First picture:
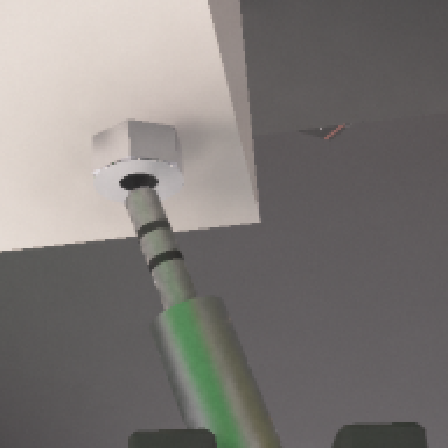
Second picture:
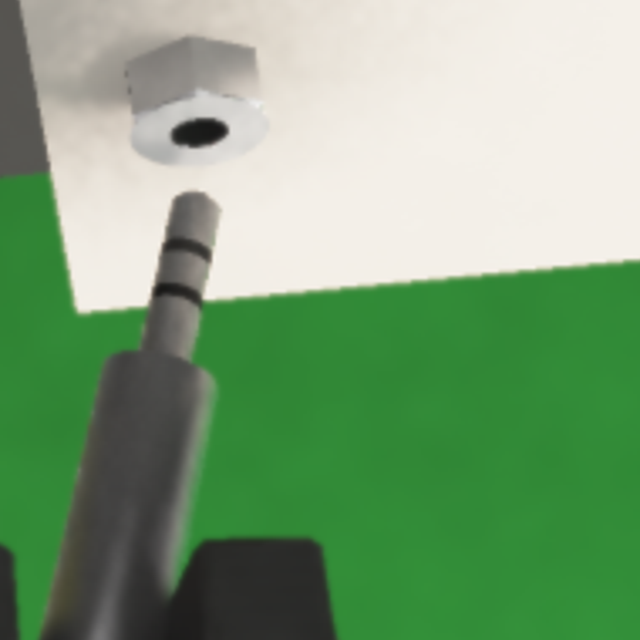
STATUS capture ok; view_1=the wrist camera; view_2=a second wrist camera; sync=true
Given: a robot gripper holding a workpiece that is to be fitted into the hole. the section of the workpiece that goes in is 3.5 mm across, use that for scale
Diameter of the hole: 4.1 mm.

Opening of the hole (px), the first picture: [138, 182]
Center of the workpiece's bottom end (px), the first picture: [139, 193]
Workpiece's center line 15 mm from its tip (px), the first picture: [190, 324]
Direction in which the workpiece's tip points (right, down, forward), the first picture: [-0.32, -0.81, 0.49]
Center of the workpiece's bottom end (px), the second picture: [197, 200]
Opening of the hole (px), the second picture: [199, 132]
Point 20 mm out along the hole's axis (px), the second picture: [236, 405]
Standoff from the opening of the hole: 3.3 mm
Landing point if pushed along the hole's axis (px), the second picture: [192, 158]
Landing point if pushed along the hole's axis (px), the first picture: [137, 165]
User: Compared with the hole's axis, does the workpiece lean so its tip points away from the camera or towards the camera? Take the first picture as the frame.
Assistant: Towards
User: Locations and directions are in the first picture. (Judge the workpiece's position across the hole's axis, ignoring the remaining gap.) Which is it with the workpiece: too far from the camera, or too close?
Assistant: Too close to the camera, 3.6 mm.
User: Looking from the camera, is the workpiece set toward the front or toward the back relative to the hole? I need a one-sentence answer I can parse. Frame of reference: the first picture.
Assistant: It is set toward the front.
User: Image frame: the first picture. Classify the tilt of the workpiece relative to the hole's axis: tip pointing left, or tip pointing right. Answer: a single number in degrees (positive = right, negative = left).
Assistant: -17
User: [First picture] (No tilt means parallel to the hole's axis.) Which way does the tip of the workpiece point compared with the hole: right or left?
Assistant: Left
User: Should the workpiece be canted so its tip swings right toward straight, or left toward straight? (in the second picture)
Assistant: Left
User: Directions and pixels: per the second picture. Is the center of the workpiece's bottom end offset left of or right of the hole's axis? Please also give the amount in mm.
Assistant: 0.7 mm left
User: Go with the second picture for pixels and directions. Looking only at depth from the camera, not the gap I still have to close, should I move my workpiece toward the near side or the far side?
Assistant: Toward the near side.
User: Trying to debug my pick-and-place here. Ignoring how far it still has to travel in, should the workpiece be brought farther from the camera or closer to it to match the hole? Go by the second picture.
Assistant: Closer
